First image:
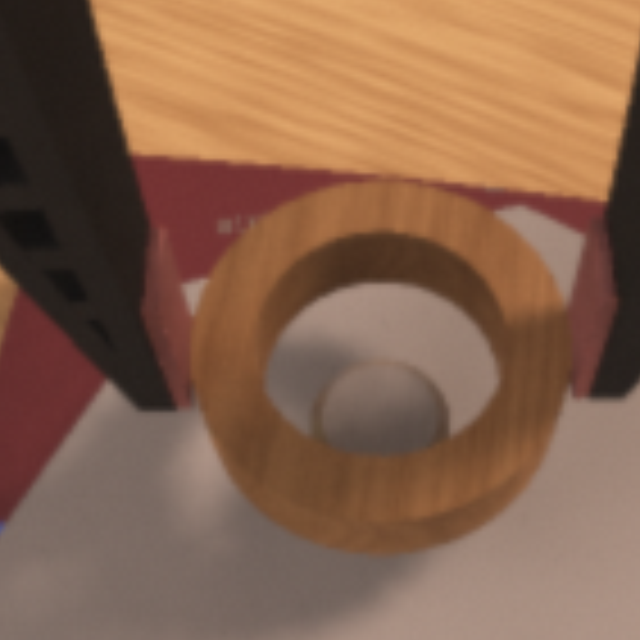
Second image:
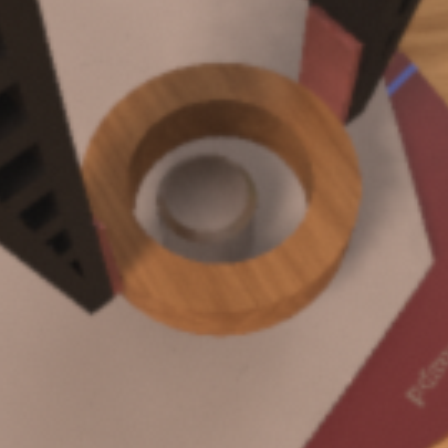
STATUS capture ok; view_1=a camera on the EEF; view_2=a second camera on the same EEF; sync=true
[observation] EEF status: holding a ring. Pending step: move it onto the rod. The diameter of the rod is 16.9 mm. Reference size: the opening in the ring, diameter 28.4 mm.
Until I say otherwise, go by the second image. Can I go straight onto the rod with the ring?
Yes. It's lined up and straight, so guide it straight on.
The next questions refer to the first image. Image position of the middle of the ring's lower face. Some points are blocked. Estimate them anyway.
[381, 384]
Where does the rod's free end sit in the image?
[379, 416]
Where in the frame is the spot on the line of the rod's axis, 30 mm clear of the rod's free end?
[376, 286]
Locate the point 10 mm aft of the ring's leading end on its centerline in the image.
[380, 345]
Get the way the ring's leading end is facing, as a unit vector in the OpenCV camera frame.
[0.02, 0.41, 0.91]
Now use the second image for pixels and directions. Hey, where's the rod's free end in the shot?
[206, 193]
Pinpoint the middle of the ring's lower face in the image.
[220, 211]
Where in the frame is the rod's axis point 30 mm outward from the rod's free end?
[200, 91]
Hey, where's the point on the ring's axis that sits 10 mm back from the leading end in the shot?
[220, 182]
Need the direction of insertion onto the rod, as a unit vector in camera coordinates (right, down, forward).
[0.03, 0.42, 0.90]
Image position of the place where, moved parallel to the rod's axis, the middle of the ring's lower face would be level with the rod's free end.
[221, 211]
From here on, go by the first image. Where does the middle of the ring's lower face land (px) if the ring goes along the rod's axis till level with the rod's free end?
[381, 384]
